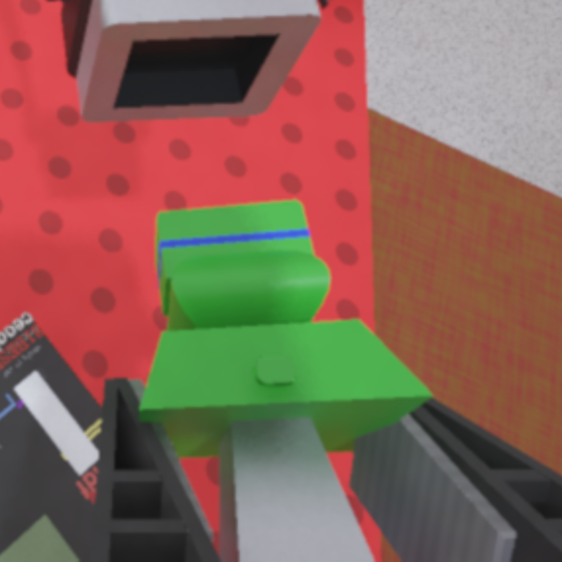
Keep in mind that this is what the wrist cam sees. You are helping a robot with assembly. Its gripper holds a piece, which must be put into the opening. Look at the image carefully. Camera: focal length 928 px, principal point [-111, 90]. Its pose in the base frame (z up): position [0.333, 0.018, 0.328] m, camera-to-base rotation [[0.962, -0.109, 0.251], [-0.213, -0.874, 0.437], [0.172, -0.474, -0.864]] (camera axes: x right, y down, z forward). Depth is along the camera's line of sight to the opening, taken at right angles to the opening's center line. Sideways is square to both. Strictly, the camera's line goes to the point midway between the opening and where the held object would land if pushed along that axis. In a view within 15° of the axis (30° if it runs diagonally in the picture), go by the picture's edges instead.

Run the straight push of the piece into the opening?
Not yet. Turn the piece 9° clockwise, as seen from its tail end. Then guide it straight in.
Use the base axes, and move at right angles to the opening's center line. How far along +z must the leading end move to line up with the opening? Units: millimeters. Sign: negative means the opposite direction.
0
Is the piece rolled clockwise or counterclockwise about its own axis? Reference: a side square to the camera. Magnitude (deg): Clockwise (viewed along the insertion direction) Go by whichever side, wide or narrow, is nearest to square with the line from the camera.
7° clockwise
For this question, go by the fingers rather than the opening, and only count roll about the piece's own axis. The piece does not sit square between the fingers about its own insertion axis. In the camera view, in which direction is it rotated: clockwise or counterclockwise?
Counterclockwise
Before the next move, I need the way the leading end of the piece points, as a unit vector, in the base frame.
[0.21, 0.98, -0.01]
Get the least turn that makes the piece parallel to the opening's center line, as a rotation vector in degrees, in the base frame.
[0, 0, 0]
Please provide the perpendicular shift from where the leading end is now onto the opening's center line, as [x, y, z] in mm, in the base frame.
[-0.3, 0.1, 0.2]
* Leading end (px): [221, 228]
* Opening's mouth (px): [190, 73]
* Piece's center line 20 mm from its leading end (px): [247, 363]
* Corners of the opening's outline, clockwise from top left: [132, 40], [280, 33], [242, 103], [112, 108]
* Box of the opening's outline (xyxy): [112, 33, 280, 108]
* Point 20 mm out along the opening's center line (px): [212, 185]
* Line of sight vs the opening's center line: 61°
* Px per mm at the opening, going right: 6.4
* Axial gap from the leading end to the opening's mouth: 27 mm
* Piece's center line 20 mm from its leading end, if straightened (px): [248, 363]
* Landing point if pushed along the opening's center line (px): [191, 74]
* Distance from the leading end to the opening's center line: 0 mm
